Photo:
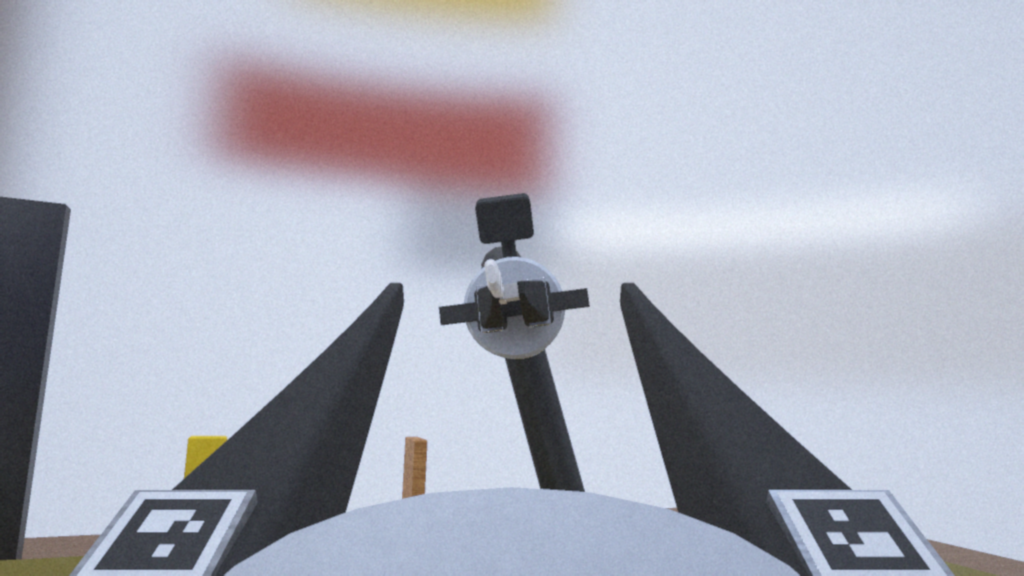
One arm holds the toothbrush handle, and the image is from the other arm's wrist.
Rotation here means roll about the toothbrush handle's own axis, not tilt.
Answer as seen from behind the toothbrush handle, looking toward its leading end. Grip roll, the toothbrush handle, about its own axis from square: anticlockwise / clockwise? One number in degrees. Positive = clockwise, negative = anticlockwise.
+1.7

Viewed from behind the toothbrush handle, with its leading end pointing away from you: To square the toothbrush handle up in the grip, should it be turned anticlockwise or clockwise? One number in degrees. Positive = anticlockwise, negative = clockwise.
+1.7
